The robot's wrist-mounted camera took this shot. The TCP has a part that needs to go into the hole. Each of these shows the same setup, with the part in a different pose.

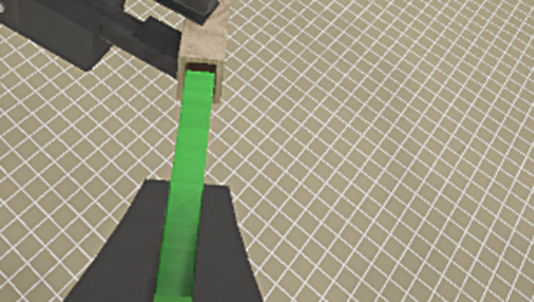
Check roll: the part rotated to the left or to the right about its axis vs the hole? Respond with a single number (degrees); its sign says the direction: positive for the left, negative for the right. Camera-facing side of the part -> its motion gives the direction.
0
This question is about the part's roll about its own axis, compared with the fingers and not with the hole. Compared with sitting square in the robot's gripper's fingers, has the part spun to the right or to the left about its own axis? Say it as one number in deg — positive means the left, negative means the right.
0
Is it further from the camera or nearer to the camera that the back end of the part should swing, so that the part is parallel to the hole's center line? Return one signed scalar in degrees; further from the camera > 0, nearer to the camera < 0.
0
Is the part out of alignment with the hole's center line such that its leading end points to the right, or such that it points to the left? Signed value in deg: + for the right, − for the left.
0
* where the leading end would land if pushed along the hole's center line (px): [199, 81]

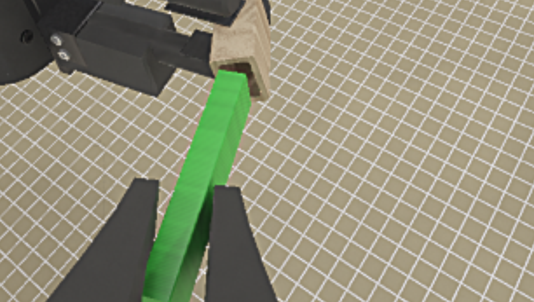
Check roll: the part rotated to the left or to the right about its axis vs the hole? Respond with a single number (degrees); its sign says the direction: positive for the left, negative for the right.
-8
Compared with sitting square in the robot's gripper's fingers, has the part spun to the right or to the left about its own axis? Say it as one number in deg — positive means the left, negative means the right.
12
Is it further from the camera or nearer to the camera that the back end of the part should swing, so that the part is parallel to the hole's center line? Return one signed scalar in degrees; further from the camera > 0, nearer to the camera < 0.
-5
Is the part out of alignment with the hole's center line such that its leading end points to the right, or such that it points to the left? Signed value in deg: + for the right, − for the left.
13
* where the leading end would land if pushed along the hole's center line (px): [235, 77]

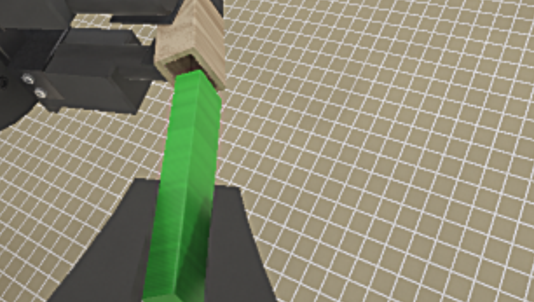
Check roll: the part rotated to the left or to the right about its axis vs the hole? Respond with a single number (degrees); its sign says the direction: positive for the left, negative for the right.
-3
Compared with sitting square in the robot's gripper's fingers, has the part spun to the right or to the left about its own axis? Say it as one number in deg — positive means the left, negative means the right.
29
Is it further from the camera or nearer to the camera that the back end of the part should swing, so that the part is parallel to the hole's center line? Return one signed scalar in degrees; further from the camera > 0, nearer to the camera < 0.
-2
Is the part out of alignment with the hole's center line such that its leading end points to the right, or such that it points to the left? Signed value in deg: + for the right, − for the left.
5
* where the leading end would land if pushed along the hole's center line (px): [199, 85]

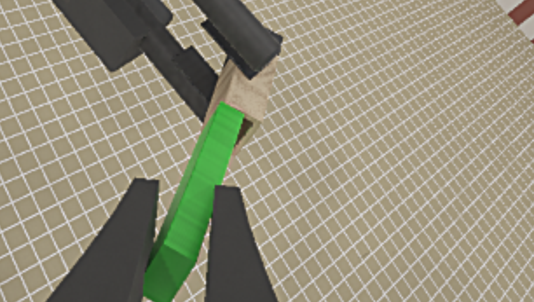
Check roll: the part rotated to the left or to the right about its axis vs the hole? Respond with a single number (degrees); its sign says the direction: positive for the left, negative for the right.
1
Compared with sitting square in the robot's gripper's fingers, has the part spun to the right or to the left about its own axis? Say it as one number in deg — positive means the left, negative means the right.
-23
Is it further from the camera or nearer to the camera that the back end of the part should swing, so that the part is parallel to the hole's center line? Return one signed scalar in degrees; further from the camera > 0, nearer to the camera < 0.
18
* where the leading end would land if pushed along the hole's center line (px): [223, 119]

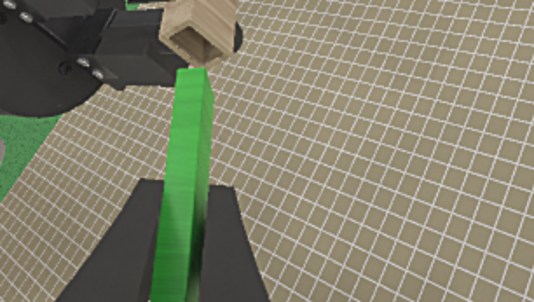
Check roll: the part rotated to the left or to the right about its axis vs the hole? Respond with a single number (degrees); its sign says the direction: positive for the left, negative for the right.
-31
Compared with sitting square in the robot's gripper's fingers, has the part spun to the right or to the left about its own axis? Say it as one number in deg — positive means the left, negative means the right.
14
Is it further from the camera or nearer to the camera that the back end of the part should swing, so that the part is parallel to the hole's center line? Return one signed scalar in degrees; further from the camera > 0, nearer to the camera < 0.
-4
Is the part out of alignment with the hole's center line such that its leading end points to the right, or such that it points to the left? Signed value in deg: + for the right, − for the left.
-1
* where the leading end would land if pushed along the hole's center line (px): [200, 50]
